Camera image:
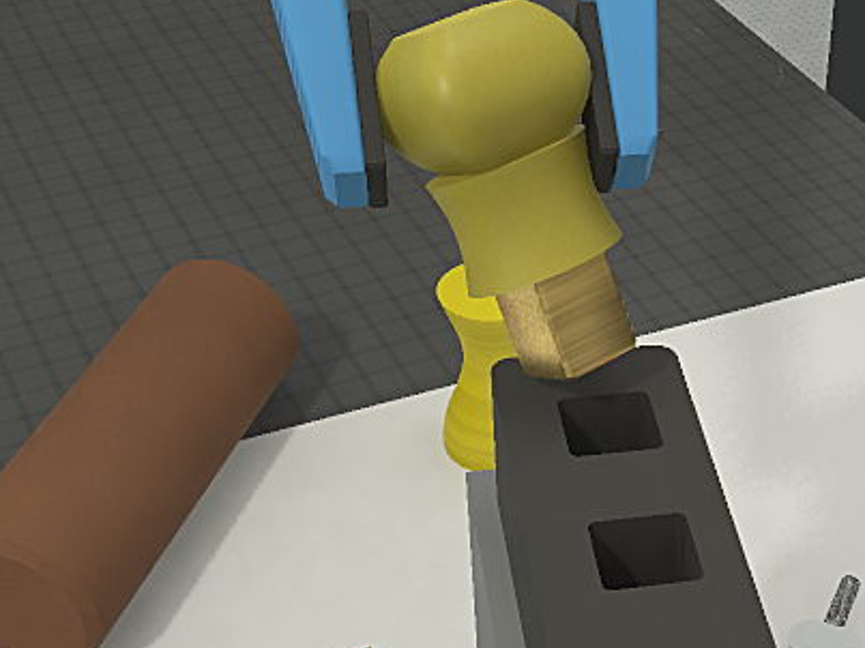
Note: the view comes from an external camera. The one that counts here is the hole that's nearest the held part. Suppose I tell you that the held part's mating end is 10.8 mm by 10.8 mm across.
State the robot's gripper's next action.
Tilt the held part's rear end 19° to the right and 20° toward the viewer, pivoting on its tip. Turn it 30° clockwise, as seen from its rear end. Move the held part 3 mm to the right and 6 mm toward the viewer. Then slide it straight in.

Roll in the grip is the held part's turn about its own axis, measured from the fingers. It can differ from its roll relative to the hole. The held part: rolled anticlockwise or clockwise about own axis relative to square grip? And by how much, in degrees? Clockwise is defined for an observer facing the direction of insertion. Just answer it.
Anticlockwise, 27°
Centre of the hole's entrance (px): (609, 423)
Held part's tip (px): (581, 360)
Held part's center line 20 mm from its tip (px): (524, 205)
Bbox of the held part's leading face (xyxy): [526, 342, 637, 381]
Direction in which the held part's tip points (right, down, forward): [0.29, 0.88, 0.38]
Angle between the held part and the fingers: 38°
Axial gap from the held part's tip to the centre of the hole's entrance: 5 mm
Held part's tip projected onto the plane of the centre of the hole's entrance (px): (581, 394)
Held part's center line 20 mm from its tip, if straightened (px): (580, 219)
